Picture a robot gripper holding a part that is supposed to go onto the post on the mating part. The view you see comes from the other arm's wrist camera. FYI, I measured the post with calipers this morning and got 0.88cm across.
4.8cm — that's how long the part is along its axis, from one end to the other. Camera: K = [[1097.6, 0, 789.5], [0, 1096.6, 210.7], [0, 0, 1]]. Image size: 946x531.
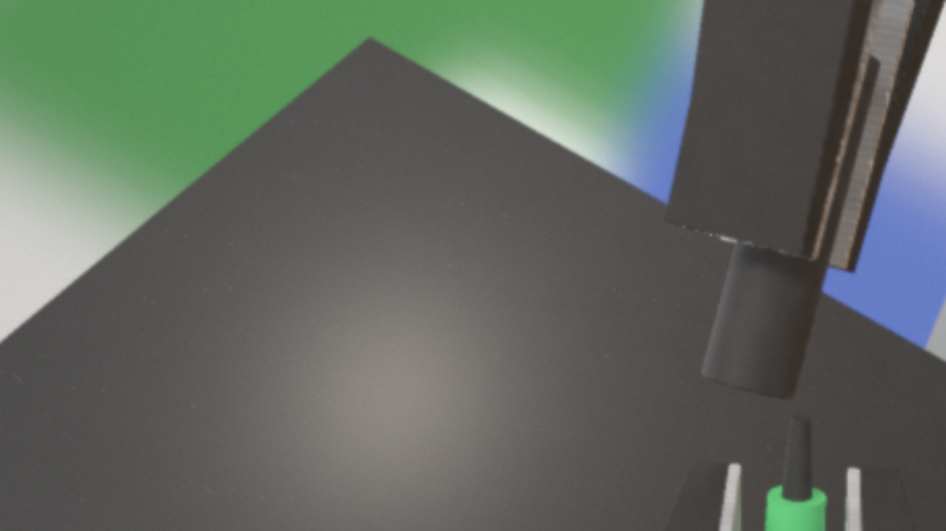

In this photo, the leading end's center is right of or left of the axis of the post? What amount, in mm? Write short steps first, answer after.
Leading end at [747, 386], post at [801, 418]
Gap along the axis ≈ 3.0 mm
Pushed straight on, it lands at [746, 407]
Its miss has a component of 55.1 px left
Scale that way ≈ 7.33 px/mm
Offset = 55.1 / 7.33 = 7.5 mm
Final answer: Left, 7.5 mm

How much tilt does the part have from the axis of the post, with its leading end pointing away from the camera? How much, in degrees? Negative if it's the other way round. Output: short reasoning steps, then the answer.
If it were straight, the part would be seen about 73° from end-on
It's seen about 84° from end-on
Its rear end leans 84 - 73 = 11° away from the camera, so its leading end points toward the camera
Final answer: -11

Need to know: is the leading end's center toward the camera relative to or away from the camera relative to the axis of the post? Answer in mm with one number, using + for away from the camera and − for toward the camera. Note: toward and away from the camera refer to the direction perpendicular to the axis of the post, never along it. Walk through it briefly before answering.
Leading end at [747, 386], post at [801, 418]
Gap along the axis ≈ 3.0 mm
Pushed straight on, it lands at [746, 407]
Its miss has a component of 7.9 px away from the camera
Scale that way ≈ 2.27 px/mm
Offset = 7.9 / 2.27 = 3.5 mm
Final answer: 3.5

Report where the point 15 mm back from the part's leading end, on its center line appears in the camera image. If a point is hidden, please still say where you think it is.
[775, 280]

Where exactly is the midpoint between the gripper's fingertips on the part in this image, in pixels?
[765, 248]

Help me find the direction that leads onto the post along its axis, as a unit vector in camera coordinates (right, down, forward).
[-0.05, 0.99, 0.13]
